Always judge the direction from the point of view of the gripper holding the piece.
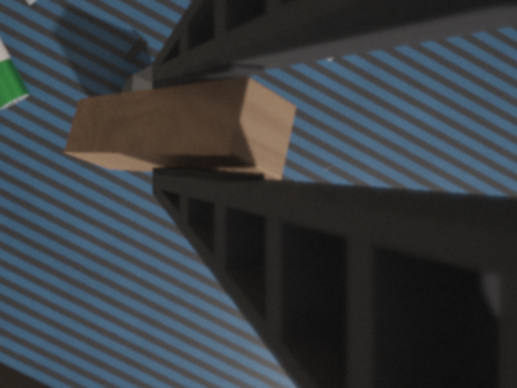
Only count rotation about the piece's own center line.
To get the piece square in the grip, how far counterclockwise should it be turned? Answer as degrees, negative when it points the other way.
+18

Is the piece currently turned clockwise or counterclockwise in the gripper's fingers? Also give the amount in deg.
Clockwise, 18°
